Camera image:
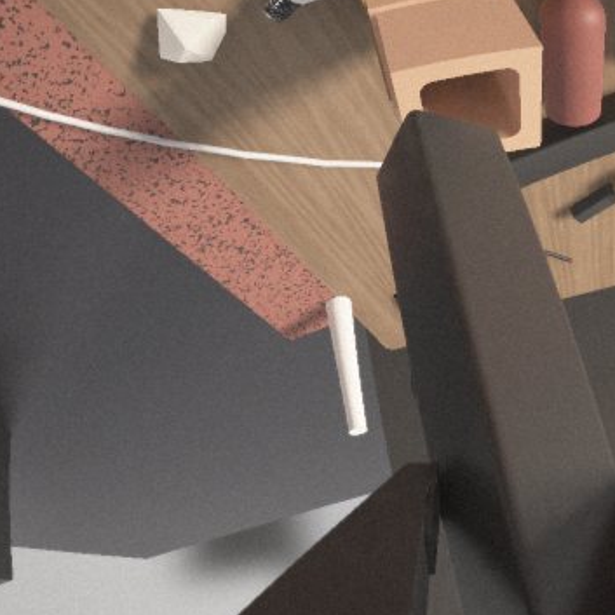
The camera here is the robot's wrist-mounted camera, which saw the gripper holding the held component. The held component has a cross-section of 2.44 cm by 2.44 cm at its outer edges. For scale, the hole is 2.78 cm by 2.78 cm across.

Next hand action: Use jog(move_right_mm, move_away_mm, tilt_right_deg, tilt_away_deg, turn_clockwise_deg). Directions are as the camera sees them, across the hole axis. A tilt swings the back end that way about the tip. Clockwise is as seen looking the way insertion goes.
jog(12.9, 8.8, 0, 3, -33)
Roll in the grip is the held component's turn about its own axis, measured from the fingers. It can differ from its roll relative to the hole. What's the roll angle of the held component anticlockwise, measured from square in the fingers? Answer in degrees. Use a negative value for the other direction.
-28
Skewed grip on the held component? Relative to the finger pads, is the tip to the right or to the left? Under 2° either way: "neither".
Left
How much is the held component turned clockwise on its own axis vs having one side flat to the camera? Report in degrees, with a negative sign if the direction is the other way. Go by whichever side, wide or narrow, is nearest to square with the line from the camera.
36
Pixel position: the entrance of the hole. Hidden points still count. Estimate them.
(473, 110)
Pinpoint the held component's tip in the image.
(436, 155)
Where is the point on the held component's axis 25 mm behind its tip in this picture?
(455, 222)
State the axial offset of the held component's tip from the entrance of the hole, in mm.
23.7
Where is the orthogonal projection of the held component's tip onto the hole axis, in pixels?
(492, 163)
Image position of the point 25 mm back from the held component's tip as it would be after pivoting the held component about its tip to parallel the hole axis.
(455, 226)
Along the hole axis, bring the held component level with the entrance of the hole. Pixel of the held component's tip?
(421, 102)
